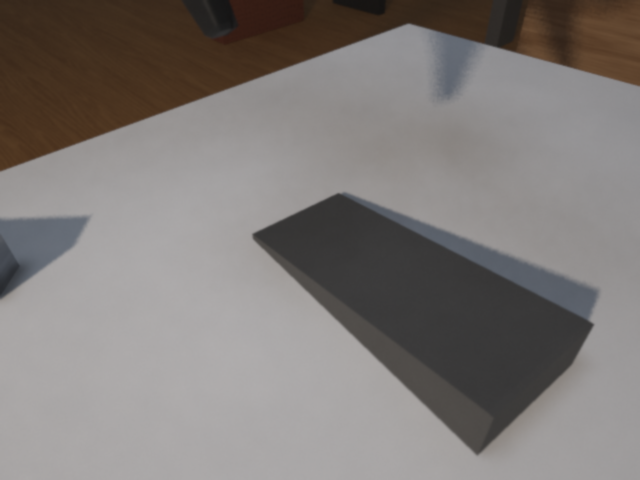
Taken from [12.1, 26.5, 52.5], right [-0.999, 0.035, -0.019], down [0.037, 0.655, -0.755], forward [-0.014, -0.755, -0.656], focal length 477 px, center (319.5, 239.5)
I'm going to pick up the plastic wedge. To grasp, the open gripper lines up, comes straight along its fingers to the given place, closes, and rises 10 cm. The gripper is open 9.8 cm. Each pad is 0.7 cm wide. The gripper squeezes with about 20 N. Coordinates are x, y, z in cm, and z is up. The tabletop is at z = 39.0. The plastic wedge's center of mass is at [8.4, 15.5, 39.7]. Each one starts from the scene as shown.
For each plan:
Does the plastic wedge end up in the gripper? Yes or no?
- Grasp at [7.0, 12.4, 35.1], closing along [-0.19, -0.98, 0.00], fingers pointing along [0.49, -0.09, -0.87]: No
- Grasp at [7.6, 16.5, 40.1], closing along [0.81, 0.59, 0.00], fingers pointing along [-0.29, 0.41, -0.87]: Yes
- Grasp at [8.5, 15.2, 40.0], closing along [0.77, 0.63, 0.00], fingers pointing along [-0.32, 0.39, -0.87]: Yes
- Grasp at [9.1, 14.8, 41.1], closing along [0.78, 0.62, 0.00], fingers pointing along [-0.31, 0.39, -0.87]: No
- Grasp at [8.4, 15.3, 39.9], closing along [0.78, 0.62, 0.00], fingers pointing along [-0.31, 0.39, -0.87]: Yes
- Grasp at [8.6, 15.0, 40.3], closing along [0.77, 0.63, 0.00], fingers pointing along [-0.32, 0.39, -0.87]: Yes
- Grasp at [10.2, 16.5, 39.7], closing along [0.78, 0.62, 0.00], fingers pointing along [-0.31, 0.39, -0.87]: Yes
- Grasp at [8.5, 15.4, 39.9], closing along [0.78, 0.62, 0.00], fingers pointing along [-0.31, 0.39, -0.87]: Yes
